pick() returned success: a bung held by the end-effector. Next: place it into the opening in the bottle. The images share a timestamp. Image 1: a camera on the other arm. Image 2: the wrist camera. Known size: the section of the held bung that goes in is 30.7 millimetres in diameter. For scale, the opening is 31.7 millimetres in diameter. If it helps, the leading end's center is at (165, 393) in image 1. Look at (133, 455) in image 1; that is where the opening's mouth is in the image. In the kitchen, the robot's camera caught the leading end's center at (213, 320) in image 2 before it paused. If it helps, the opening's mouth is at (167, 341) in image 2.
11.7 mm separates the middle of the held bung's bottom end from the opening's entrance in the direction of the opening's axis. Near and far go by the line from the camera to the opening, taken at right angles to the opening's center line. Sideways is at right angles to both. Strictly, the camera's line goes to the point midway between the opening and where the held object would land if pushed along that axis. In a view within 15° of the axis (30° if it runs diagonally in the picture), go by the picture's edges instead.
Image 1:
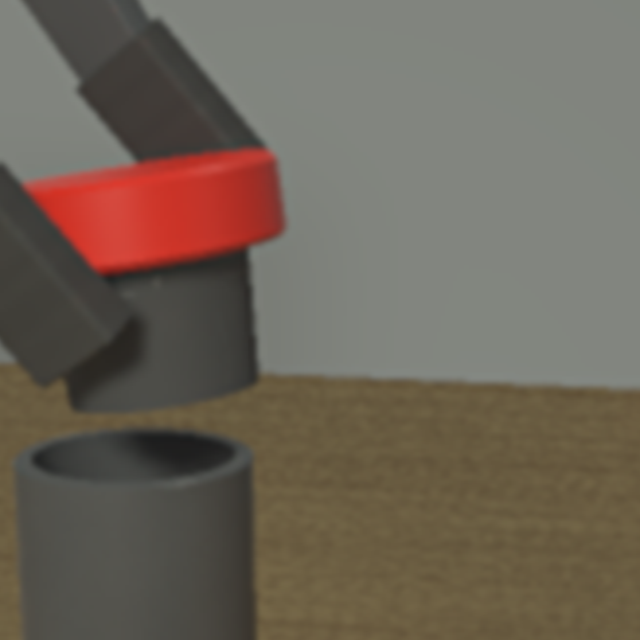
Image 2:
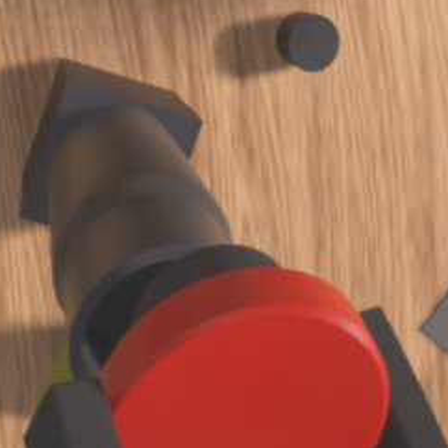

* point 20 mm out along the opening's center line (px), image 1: (129, 327)
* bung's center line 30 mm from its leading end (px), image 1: (133, 191)
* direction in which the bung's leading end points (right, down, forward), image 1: [0.14, 0.97, 0.21]
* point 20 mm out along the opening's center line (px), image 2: (181, 391)
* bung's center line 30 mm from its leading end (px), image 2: (242, 429)
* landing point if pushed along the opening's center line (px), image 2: (202, 294)
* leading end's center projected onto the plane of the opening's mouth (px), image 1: (167, 469)
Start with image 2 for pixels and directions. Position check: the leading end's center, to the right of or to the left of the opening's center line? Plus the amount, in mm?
right, 8.8 mm
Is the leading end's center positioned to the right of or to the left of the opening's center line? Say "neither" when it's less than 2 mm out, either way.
right
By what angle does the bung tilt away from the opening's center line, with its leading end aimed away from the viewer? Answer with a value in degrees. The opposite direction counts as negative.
-7
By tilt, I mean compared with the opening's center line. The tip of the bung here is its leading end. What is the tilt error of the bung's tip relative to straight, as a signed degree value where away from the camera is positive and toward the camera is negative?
-7°
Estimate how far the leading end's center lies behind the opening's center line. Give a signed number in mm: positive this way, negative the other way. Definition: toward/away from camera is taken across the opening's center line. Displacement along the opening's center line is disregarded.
-5.8
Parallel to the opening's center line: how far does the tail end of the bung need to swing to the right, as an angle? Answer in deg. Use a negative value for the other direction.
3
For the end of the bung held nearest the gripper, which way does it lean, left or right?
left
